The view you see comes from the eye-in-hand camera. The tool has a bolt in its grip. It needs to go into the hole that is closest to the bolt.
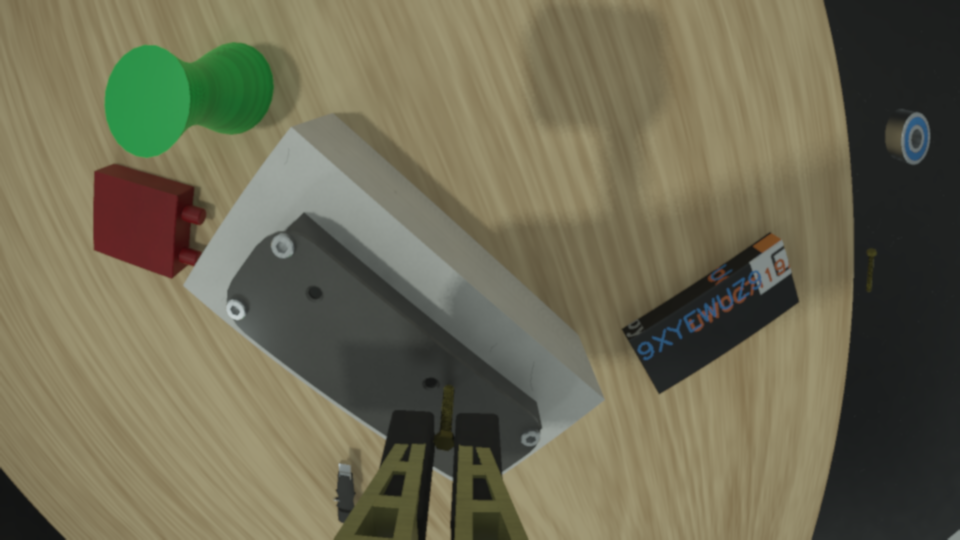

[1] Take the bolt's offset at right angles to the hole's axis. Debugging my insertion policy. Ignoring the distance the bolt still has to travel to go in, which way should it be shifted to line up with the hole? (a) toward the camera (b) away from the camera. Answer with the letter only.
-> a
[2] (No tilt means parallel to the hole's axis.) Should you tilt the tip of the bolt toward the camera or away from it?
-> toward
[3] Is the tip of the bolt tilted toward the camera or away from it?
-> away
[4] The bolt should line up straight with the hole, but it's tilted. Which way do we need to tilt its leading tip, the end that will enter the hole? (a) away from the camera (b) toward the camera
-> b
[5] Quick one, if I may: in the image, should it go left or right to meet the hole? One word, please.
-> left
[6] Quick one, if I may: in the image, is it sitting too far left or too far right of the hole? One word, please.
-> right
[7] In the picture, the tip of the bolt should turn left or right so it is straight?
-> left
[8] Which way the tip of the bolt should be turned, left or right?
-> It should be turned to the left.
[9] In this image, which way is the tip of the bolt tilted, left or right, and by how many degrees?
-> Right, 2 degrees
